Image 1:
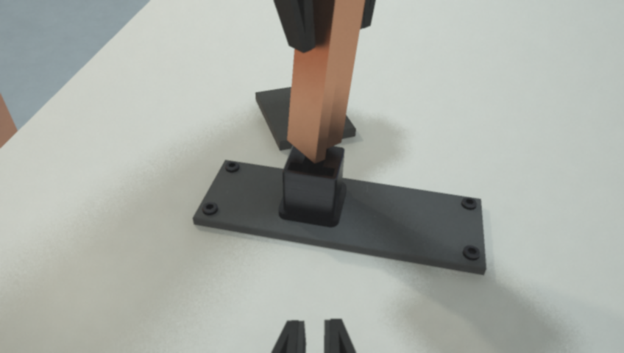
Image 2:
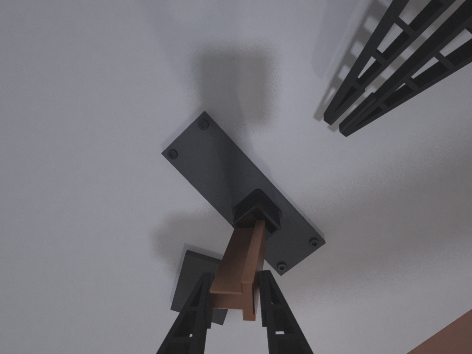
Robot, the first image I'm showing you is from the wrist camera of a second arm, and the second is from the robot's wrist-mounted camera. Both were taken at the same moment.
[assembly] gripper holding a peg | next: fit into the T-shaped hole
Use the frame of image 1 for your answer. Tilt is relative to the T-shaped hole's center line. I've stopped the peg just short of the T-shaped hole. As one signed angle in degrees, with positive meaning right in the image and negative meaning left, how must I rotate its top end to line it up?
-4°
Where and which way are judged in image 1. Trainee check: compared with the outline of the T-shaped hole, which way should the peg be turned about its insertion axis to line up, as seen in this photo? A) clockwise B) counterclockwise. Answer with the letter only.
B
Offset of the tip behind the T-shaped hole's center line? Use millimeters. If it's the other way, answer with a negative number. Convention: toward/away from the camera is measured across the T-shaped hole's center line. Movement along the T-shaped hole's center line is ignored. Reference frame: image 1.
4
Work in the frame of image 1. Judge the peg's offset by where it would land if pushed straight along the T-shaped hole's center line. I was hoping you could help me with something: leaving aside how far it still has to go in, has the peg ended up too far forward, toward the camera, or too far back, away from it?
back
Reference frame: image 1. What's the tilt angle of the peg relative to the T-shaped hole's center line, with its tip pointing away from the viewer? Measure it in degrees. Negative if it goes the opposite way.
-1
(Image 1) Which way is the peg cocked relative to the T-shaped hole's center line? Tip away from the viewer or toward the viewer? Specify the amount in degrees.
toward, 1 deg
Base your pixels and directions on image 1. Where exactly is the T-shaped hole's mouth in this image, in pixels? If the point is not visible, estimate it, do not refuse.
x=314, y=159
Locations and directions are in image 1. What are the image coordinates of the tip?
x=318, y=145
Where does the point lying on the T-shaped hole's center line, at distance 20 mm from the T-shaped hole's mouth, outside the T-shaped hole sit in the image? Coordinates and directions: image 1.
x=315, y=115
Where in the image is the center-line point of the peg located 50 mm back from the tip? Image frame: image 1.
x=334, y=20
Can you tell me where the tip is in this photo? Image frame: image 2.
x=250, y=233
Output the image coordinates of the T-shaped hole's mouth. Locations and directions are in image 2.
x=256, y=227
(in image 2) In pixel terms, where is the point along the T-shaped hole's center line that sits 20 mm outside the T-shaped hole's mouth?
x=255, y=243
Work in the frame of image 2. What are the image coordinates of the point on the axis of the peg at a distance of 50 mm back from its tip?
x=236, y=283
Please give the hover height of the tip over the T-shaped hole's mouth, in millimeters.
4 mm
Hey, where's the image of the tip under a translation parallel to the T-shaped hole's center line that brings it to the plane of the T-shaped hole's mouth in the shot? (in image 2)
x=250, y=231
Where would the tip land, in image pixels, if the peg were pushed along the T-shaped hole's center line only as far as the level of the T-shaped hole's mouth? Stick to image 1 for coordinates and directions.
x=317, y=153
